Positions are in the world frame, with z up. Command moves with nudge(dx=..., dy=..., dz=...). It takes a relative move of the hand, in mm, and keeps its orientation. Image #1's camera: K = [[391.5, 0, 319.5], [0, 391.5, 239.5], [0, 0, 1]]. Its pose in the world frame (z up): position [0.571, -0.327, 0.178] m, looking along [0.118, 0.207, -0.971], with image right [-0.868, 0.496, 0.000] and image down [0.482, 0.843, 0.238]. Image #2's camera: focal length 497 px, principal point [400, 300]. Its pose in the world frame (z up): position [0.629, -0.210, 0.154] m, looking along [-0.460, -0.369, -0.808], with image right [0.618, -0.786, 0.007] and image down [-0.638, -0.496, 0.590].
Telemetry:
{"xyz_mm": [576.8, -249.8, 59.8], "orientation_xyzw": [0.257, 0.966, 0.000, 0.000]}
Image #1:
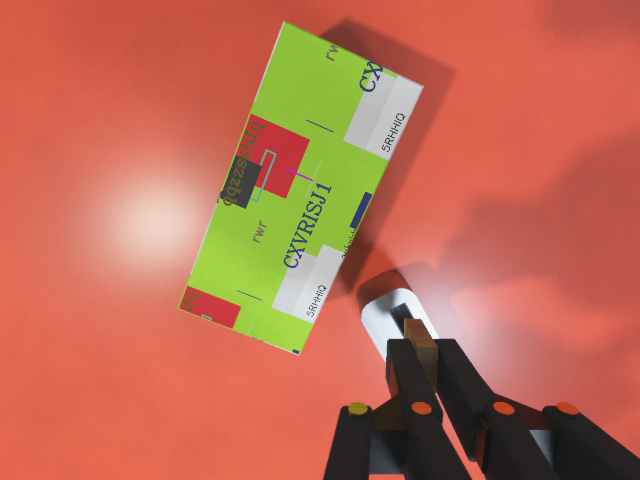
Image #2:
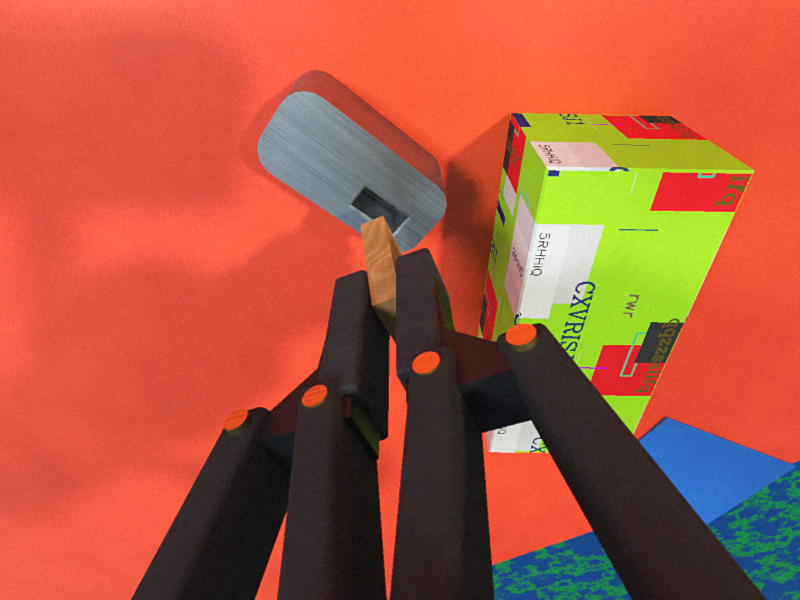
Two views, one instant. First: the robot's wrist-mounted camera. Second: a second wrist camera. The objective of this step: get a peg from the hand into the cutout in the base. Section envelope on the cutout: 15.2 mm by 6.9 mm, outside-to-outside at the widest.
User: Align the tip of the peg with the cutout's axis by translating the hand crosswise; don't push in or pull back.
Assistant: nudge(dx=-0.1, dy=1.5, dz=0.0)
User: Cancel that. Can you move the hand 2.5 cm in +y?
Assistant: nudge(dx=0.0, dy=25.0, dz=0.0)
